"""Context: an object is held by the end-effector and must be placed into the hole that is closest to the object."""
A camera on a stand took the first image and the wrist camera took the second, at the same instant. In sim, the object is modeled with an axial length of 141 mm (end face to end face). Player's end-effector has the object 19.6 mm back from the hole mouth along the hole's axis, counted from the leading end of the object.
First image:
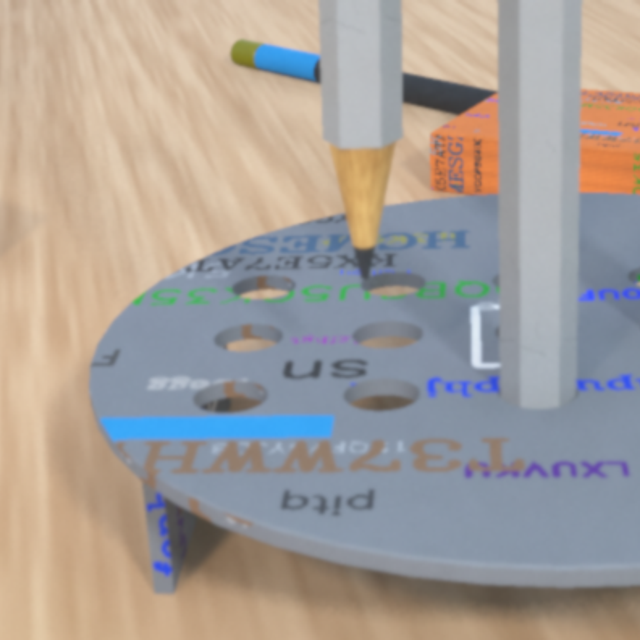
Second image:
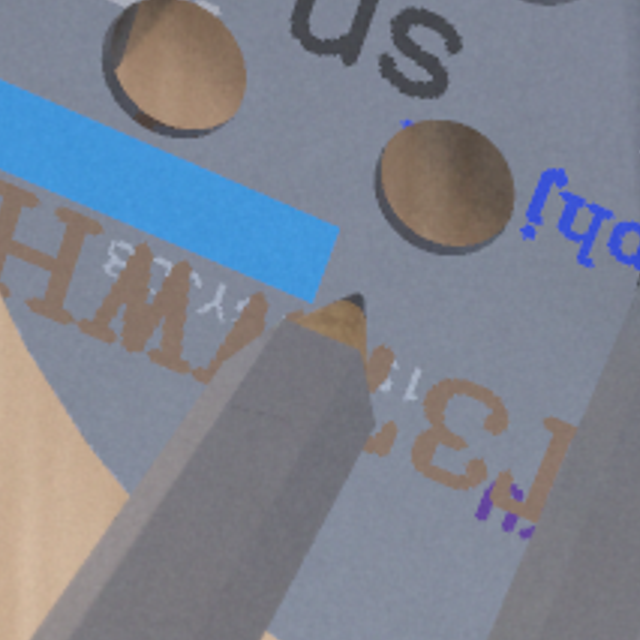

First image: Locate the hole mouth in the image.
(381, 394)
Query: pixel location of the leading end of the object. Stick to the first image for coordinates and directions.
(364, 277)
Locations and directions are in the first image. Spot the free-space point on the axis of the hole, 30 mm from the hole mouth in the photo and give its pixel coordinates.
(373, 197)
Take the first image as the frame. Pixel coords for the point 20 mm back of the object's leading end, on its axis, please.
(362, 136)
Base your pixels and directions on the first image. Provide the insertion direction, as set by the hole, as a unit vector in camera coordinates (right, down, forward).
[0.08, 0.91, 0.41]
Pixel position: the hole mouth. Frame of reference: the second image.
(444, 188)
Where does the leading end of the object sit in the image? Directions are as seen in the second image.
(357, 299)
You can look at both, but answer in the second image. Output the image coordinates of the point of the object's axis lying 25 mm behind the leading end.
(283, 421)
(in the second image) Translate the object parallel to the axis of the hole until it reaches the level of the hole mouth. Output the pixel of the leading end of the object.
(411, 221)
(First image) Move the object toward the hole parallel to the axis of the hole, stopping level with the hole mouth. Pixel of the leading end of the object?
(370, 405)
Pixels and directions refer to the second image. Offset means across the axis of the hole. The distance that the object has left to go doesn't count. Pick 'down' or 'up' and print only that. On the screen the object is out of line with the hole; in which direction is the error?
down
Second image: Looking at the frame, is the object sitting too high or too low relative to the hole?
Too low
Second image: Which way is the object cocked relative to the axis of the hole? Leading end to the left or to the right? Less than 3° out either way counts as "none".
none
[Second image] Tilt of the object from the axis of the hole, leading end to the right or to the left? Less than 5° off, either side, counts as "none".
none
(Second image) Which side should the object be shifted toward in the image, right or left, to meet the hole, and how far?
Right, 2.9 mm
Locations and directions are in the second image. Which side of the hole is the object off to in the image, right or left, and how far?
Left, 2.9 mm
